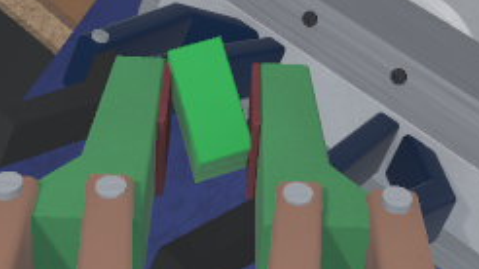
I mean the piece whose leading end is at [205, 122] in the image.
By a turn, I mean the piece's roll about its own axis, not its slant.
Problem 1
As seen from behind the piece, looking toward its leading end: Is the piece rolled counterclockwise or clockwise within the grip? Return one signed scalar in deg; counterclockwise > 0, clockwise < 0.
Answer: 20
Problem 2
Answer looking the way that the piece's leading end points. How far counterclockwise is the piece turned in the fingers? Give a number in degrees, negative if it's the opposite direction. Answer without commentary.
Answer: 20
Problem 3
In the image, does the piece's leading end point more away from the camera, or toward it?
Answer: Away
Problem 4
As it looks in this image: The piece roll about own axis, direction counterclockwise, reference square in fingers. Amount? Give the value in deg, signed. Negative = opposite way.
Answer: 20
